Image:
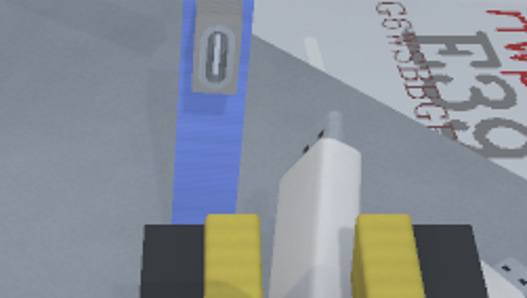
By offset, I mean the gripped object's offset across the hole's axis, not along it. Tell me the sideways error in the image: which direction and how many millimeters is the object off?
Right, 14 mm
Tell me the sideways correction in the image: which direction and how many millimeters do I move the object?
Left, 14 mm
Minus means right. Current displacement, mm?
-14 mm
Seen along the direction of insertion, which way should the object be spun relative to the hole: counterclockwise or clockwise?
It should be spun counterclockwise.
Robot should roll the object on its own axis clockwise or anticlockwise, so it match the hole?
anticlockwise
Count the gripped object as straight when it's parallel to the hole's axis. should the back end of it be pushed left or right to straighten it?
right
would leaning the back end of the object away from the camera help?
no
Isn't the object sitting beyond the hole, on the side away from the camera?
Yes
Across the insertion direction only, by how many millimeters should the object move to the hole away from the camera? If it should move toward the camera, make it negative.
-6 mm
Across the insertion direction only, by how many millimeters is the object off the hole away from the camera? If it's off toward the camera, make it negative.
+6 mm
